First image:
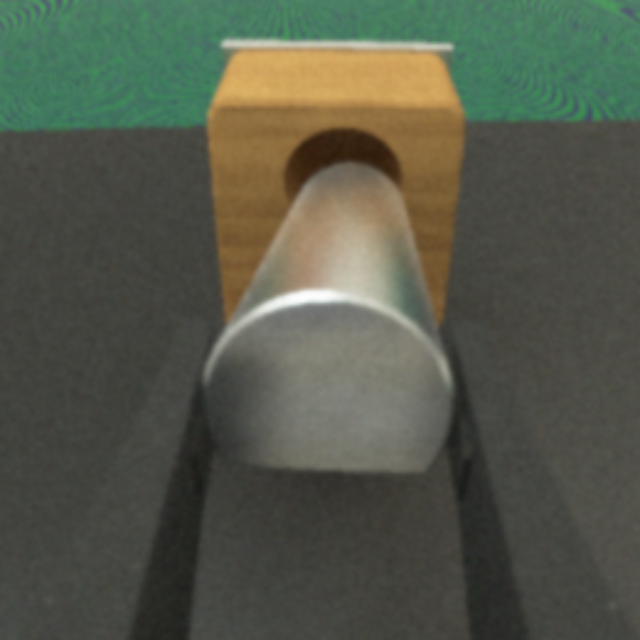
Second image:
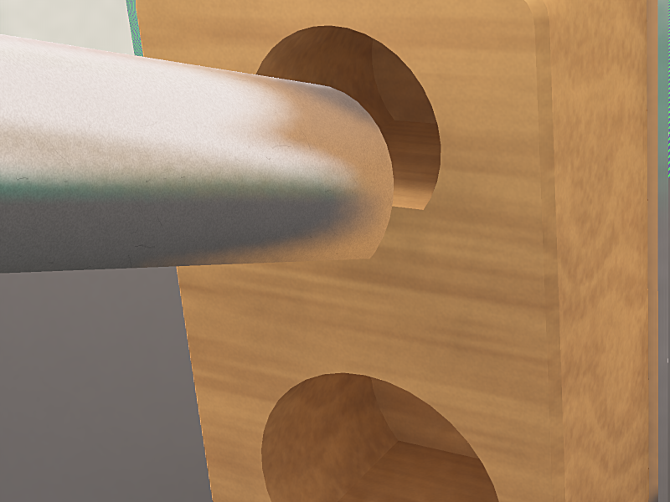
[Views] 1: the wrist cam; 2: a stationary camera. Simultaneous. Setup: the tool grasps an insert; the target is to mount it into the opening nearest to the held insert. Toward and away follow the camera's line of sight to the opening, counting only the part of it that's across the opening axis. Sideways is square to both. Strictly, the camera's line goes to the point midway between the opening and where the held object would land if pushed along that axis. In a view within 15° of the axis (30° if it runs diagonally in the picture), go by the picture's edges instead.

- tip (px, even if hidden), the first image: [350, 217]
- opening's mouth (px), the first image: [343, 181]
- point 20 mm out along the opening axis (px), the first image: [343, 209]
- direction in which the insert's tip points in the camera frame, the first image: [0.03, -0.11, 0.99]
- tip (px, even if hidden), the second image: [306, 188]
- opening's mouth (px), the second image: [340, 135]
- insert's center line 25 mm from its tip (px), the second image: [224, 185]
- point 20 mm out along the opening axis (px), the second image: [286, 167]
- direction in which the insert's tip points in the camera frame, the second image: [0.56, -0.02, 0.83]
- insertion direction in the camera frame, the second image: [0.52, -0.37, 0.77]
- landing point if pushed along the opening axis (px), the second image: [353, 159]
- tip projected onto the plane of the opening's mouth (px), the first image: [349, 192]
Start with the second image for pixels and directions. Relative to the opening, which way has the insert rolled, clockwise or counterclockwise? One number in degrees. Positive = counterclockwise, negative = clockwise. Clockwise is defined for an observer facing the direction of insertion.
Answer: 0
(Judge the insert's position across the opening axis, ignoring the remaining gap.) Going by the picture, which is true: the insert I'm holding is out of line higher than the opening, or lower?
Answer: lower
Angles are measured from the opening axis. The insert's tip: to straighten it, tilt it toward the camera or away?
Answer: Toward, by 9°.
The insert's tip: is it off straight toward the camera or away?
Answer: Away, by 9°.
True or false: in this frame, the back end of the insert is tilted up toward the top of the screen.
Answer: True
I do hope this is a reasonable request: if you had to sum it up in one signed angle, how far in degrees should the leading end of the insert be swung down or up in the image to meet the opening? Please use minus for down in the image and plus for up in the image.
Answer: +19°
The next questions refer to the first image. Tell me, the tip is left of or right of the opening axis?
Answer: right
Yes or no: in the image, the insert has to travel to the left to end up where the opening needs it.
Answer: Yes
